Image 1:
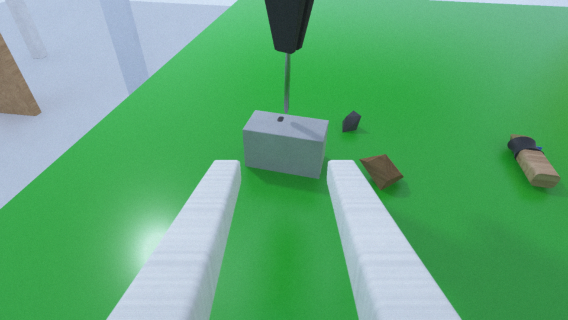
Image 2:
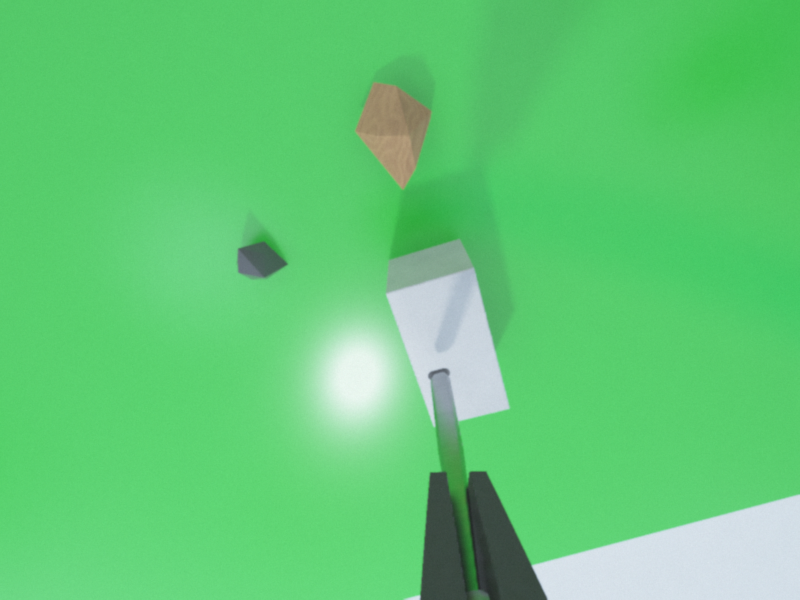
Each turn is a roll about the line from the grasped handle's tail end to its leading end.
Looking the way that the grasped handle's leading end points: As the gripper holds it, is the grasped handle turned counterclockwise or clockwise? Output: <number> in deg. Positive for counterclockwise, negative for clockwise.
16
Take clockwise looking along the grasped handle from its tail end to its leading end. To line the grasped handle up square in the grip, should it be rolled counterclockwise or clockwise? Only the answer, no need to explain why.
Clockwise
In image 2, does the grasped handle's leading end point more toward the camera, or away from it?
Away
